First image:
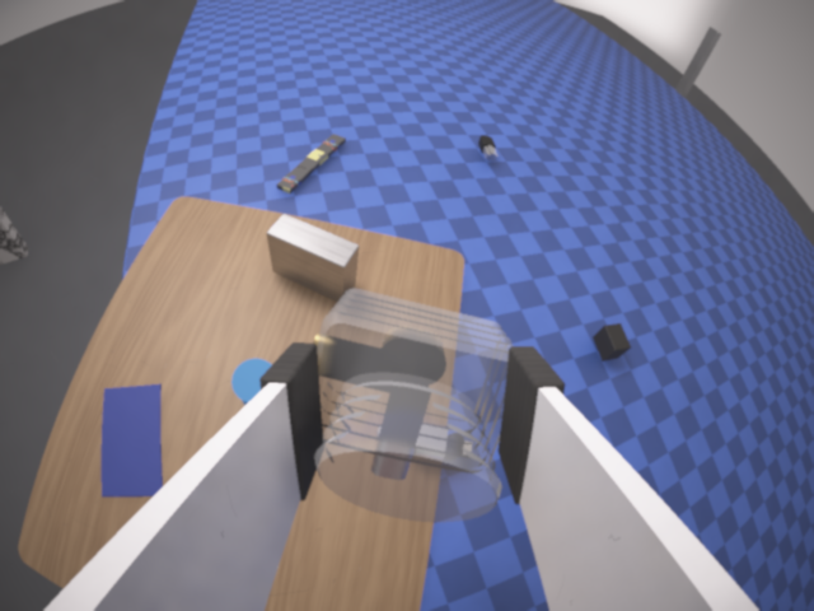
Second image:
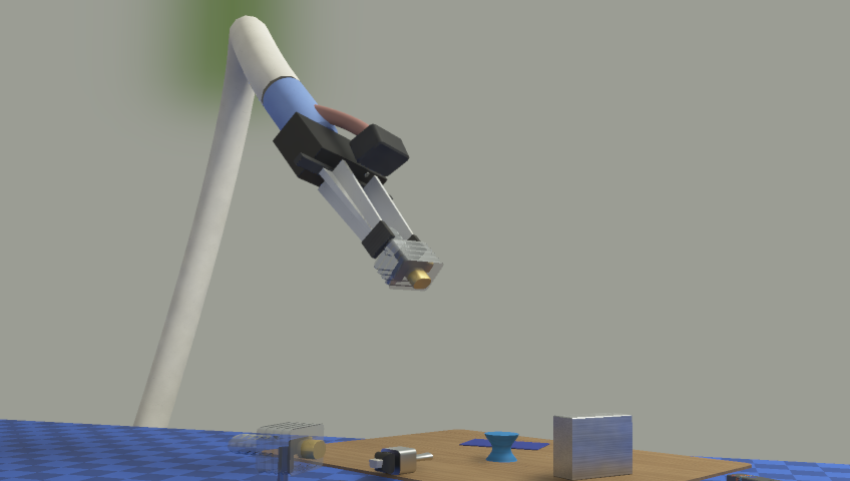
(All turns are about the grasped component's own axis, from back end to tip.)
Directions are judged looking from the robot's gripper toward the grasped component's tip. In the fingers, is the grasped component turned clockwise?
Yes
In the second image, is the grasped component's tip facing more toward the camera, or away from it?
Toward
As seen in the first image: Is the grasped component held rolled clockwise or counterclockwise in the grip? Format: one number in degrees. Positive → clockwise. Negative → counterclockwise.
13.0
